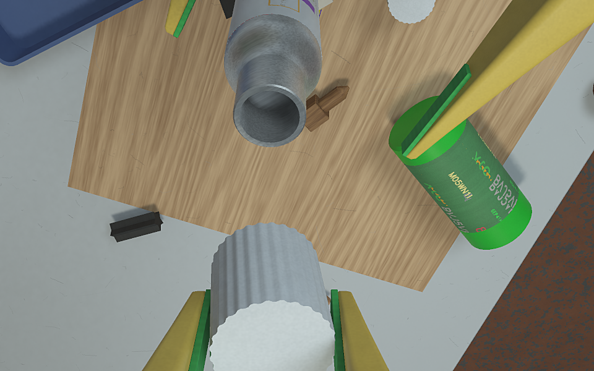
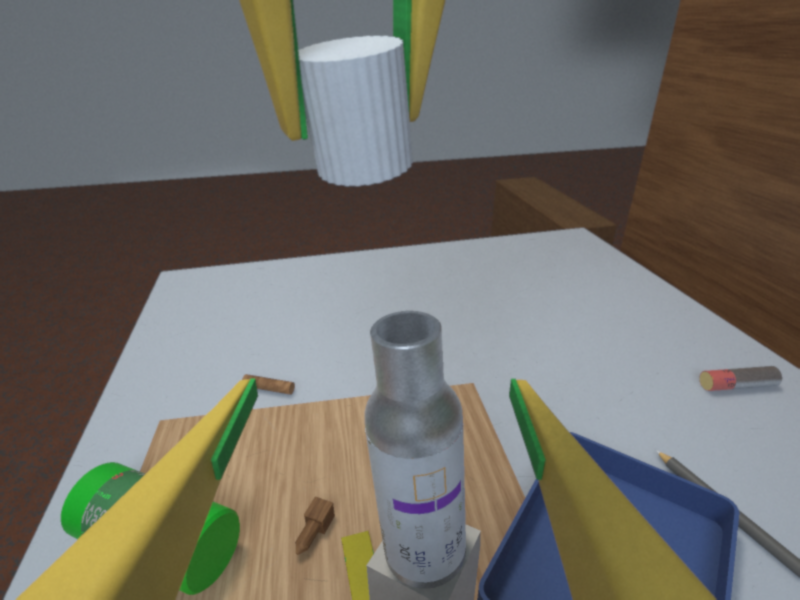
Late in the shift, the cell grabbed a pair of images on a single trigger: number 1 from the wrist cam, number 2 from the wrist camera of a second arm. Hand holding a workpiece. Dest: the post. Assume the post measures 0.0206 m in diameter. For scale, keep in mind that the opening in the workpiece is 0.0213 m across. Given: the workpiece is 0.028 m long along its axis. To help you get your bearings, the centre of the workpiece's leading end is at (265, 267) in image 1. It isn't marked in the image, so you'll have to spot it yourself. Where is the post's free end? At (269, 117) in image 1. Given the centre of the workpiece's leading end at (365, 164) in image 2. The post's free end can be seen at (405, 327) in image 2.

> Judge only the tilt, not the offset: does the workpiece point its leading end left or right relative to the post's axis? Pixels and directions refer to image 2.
Right
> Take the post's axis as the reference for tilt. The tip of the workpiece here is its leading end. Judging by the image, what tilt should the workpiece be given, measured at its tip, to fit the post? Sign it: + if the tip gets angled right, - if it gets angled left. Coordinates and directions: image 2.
-2°
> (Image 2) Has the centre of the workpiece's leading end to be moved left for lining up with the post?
No
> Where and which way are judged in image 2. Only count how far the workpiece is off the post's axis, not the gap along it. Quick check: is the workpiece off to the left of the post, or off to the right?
It's off to the left.
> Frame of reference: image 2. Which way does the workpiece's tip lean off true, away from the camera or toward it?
Away
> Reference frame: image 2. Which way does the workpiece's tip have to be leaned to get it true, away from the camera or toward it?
Toward
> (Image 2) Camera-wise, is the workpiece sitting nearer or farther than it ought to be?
farther
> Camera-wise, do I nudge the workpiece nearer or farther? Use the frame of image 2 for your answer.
nearer
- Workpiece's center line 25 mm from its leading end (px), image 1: (272, 339)
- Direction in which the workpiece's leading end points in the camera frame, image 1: [-0.10, -0.48, 0.87]
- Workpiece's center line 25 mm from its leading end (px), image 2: (349, 63)
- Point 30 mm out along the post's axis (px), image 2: (396, 227)
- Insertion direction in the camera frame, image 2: [0.08, 0.88, 0.47]
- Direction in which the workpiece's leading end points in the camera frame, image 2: [0.10, 0.78, 0.62]
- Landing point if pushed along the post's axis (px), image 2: (381, 306)
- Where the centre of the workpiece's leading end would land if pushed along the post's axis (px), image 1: (271, 162)
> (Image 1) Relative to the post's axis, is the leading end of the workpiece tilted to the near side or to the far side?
Far side
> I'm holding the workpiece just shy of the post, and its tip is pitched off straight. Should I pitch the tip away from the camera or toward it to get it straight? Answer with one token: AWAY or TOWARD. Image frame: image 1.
TOWARD
